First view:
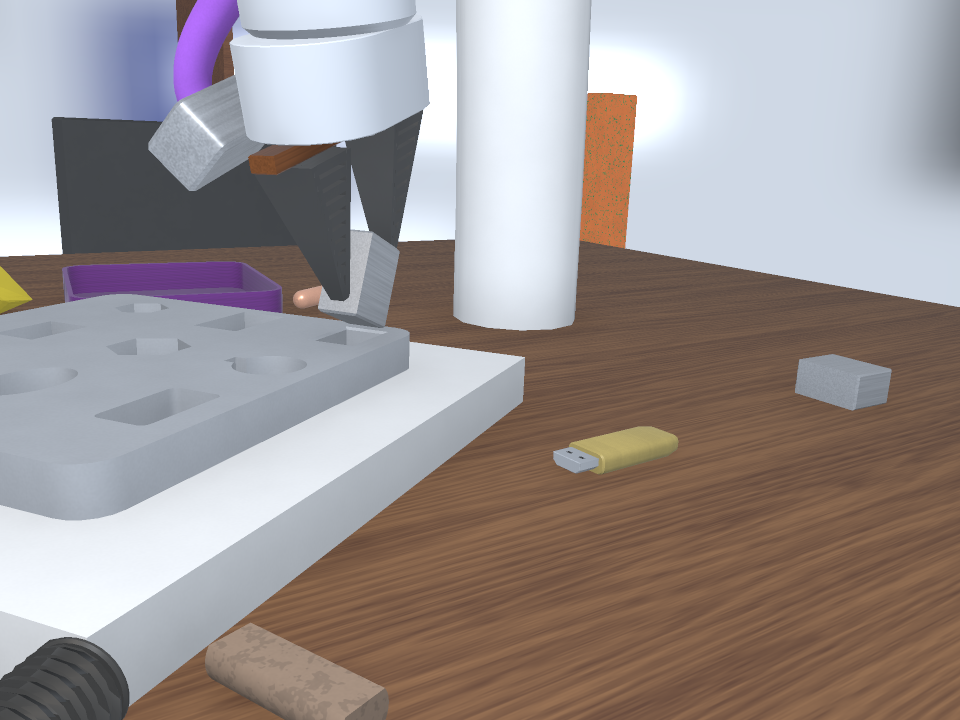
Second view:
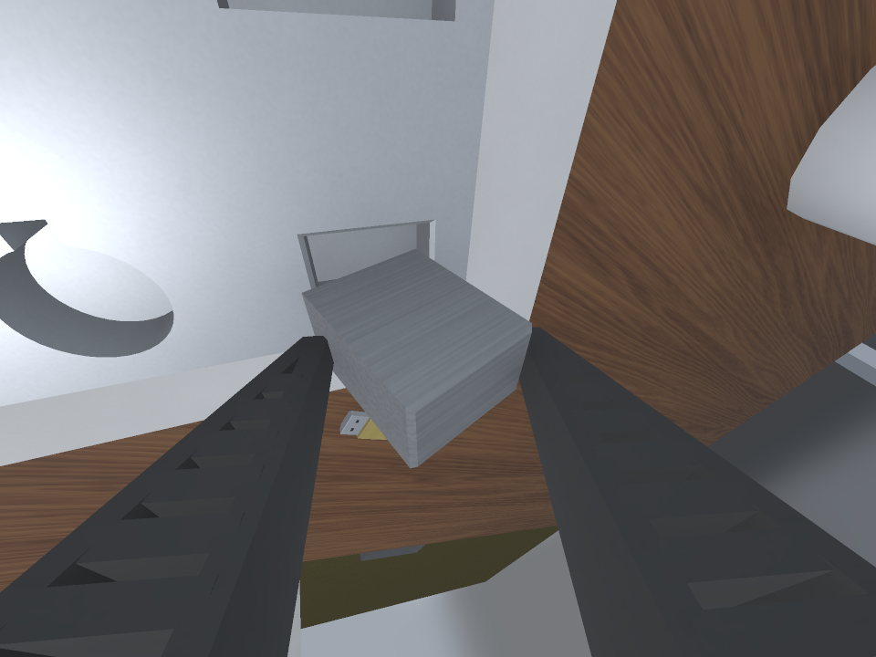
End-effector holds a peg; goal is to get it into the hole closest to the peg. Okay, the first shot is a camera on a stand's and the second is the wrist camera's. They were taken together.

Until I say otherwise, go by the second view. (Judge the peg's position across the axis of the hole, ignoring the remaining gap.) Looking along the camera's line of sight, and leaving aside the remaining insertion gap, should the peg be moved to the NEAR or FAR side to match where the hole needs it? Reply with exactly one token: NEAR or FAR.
NEAR

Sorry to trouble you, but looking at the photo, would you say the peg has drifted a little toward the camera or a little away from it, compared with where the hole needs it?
away

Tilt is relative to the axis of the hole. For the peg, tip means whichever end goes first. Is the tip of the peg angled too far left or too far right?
Too far left

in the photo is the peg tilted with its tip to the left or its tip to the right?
left

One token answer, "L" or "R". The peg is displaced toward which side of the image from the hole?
L

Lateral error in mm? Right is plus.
-3.8 mm

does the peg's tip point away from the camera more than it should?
no

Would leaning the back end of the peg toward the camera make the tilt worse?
No
